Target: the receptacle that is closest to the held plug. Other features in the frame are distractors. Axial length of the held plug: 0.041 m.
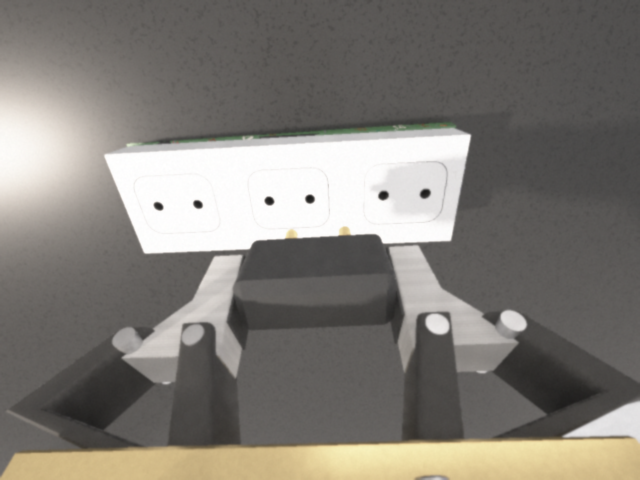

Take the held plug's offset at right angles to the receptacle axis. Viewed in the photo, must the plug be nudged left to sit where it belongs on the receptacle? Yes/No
Yes
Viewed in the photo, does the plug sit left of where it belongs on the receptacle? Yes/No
No
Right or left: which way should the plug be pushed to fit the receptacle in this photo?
It should be pushed to the left.
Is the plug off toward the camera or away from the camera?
toward the camera
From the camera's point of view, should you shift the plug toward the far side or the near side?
The far side
